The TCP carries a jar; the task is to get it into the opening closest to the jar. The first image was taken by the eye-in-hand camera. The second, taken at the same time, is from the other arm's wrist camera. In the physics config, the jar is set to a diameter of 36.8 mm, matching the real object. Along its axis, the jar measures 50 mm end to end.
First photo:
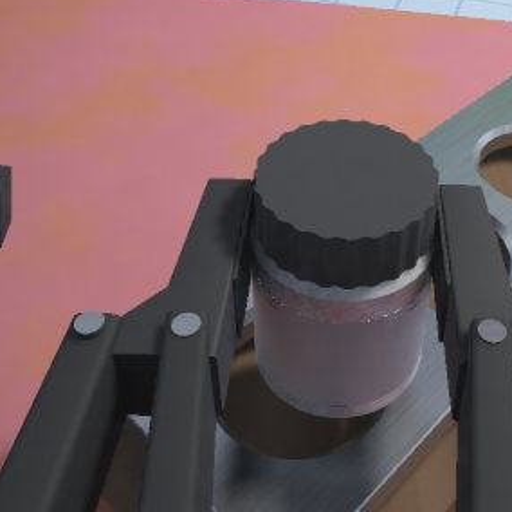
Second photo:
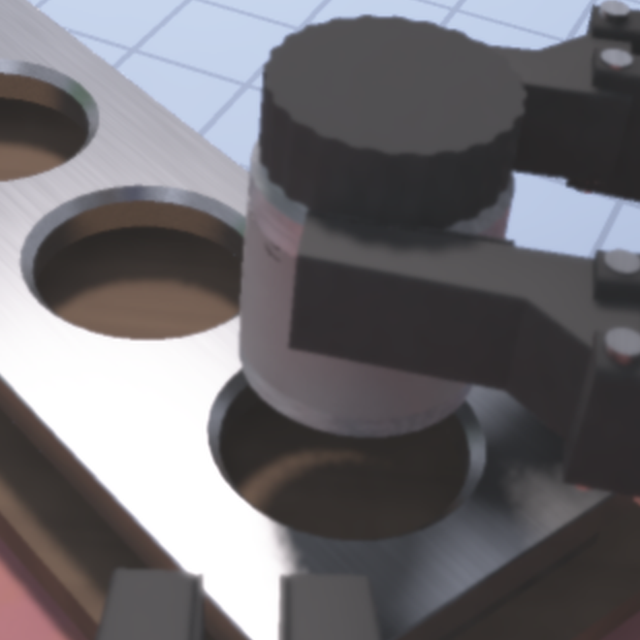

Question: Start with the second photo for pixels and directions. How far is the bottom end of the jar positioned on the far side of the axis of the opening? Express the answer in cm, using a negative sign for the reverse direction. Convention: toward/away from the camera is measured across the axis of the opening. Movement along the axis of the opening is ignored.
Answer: 0.85
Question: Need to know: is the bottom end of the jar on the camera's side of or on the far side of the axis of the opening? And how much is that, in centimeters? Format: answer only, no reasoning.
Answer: 0.85 cm to the far side
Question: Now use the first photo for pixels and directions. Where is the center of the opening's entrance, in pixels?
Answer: (300, 368)
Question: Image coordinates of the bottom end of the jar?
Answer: (338, 347)
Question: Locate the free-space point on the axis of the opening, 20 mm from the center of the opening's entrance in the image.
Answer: (300, 308)
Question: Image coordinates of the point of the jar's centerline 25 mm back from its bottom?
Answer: (342, 268)
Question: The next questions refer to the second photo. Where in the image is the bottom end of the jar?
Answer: (356, 362)
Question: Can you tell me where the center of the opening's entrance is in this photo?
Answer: (345, 434)
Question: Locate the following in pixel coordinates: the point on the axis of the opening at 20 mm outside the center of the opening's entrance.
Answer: (359, 337)
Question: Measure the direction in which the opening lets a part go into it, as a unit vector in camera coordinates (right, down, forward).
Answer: [-0.07, 0.73, 0.67]
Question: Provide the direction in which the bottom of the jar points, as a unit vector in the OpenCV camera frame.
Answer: [-0.07, 0.74, 0.67]
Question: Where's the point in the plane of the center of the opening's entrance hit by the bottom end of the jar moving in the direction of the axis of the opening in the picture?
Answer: (351, 396)
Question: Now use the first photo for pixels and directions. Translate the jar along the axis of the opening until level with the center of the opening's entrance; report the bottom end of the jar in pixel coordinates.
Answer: (337, 369)
